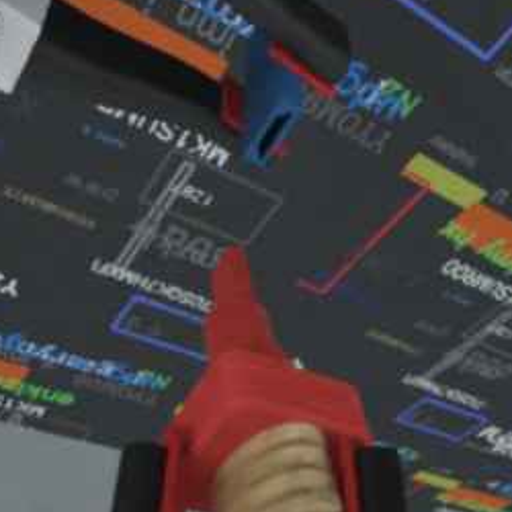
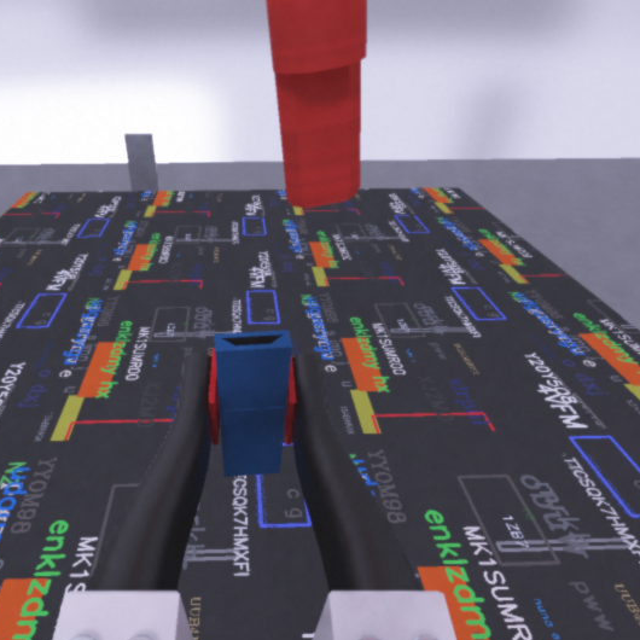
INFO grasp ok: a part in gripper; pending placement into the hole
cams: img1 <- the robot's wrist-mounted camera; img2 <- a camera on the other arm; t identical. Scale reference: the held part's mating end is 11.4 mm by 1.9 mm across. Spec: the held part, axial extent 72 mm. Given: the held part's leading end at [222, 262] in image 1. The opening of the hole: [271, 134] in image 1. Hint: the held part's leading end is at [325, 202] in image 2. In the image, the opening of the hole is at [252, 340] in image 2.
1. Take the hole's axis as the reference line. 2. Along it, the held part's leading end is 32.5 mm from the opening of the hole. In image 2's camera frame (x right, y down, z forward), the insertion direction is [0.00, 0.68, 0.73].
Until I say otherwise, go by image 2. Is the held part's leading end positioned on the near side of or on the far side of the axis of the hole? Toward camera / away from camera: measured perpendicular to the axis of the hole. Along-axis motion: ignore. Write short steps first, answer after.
Image 2: leading end at [325, 202], hole at [252, 340]
Image 1: leading end at [222, 262], hole at [271, 134]
Let g be the gap along the axis, d the offset away from image 2's camera, and s the offset to the right in image 2
s ≈ 11.2 mm
In image 2 it looks 21.3 mm out along the axis: 0.73 g + 0.69 d - 0.05 s = 21.3
In image 1 it looks -9.2 mm across the axis (right is positive): 0.75 d - 0.66 s = -9.2
Solving: g = 32.2 mm, d = -2.4 mm
=> Near side

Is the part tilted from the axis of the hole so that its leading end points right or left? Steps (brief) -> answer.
Leading end at [325, 202]
20 mm back along its center line: [318, 47]
If it were straight, that would be at [345, 48]
The difference has a component of 26.0 px left
At about 8.09 px/mm, that's 26.0 / 8.09 = 3.2 mm
Its rear end leans asin(3.2 / 20) = 9° that way, so its leading end points right
=> Right

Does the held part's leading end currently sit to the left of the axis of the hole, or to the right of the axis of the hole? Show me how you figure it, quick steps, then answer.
Leading end at [325, 202], hole at [252, 340]
Gap along the axis ≈ 32.5 mm
Pushed straight in, it lands at [305, 352]
Its miss has a component of 53.8 px right
Scale that way ≈ 4.82 px/mm
Offset = 53.8 / 4.82 = 11.2 mm
=> Right

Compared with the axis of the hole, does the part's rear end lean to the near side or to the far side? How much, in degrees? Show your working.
If it were straight, the part would be seen about 63° from end-on
It's seen about 68° from end-on
Its rear end leans 68 - 63 = 5° to the far side, so its leading end points to the near side
=> Far side, 5 deg
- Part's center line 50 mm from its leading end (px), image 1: [262, 458]
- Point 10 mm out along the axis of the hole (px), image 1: [271, 162]
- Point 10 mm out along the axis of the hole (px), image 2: [253, 303]
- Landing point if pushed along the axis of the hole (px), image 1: [229, 162]
